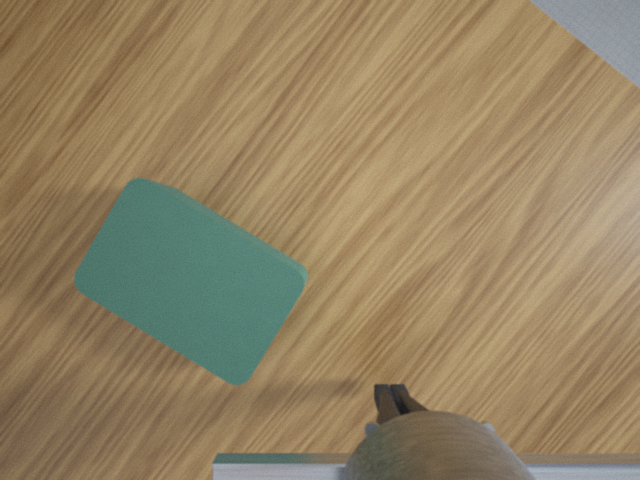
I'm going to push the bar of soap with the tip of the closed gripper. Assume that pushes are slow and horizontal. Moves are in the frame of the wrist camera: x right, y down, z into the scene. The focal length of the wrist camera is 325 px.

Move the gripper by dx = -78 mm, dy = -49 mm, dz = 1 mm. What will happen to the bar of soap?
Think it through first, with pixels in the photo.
The push goes from (389, 391) to (234, 294).
In the photo, it goes mostly left.
The center of mass is at (199, 277).
The push's line passes through the center of mass.
Pushing left, through the center of mass, slides it with almost no turn.
Answer: It slides along with almost no turn.

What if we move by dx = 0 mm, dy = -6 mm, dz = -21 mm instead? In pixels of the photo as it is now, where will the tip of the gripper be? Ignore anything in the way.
(399, 401)
